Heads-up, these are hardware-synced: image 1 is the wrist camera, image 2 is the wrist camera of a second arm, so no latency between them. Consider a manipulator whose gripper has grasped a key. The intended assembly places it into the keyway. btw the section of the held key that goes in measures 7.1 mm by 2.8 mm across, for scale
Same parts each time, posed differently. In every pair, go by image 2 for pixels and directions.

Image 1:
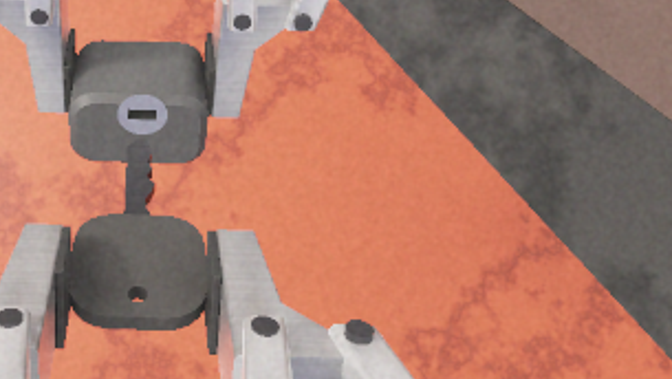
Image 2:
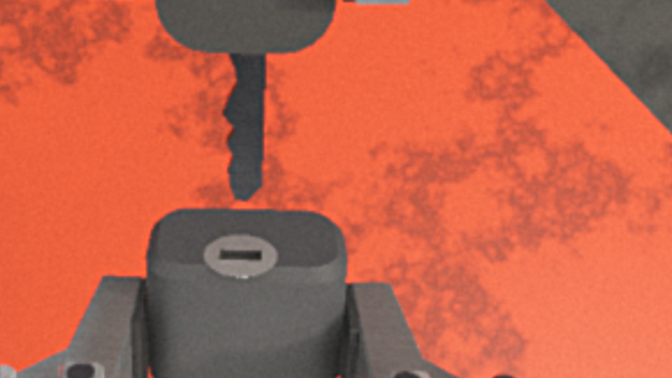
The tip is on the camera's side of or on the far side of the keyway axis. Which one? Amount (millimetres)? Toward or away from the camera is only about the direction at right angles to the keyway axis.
0.0 mm
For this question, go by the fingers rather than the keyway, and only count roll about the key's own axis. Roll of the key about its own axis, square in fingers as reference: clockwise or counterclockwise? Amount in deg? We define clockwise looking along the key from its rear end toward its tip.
0.0°
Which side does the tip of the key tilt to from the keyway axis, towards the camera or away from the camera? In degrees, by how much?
0.0°

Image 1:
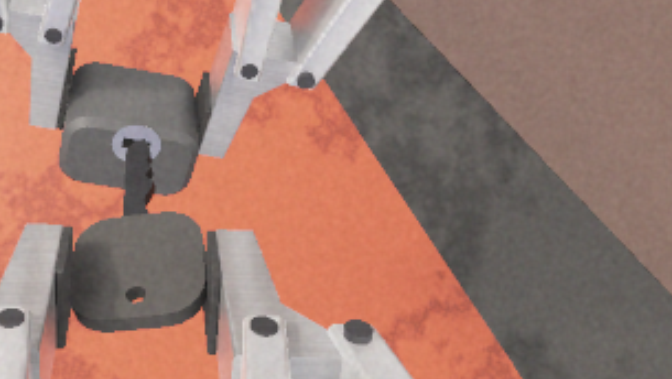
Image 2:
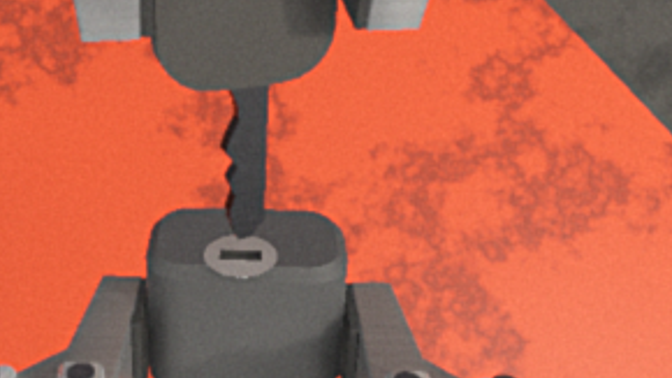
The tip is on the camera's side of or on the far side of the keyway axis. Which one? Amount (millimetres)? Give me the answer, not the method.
Camera's side, 8.5 mm
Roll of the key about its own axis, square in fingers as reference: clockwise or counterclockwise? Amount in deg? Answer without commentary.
Counterclockwise, 11.1°
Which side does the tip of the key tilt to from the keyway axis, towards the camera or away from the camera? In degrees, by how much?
0.0°

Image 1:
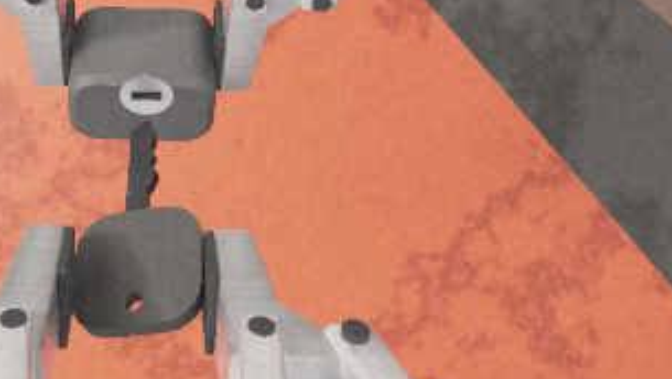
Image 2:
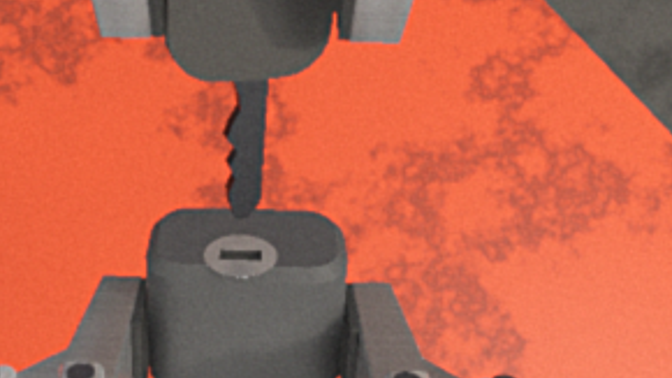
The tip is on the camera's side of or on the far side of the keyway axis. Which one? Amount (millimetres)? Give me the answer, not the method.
Far side, 4.2 mm
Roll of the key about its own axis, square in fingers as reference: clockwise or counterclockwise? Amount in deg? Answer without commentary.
Counterclockwise, 18.2°
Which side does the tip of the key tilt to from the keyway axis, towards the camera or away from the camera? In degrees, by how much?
Towards, 0.2°

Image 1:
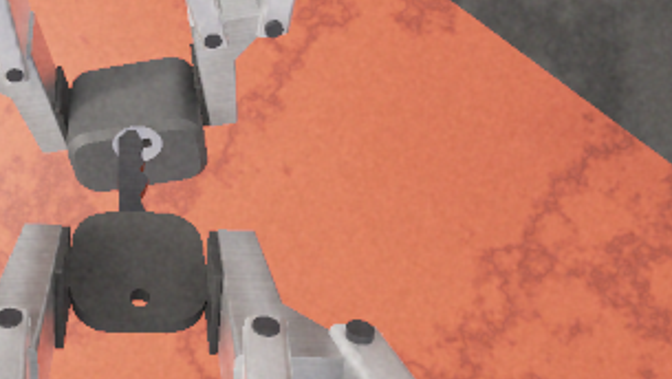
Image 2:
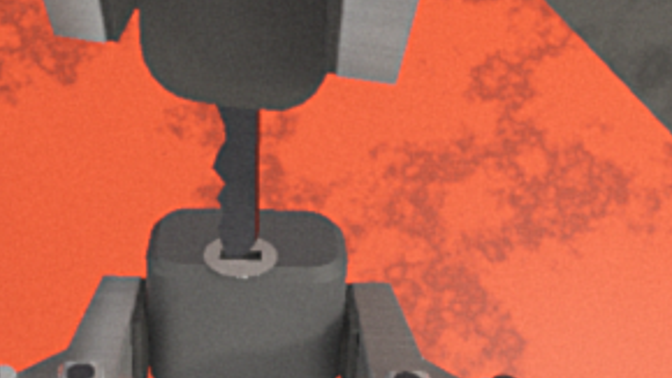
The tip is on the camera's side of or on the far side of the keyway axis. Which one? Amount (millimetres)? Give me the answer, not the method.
Camera's side, 11.8 mm
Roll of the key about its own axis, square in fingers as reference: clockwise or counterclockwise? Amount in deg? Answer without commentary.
Clockwise, 2.4°
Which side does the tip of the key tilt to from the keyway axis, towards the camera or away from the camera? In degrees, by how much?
Away, 0.5°
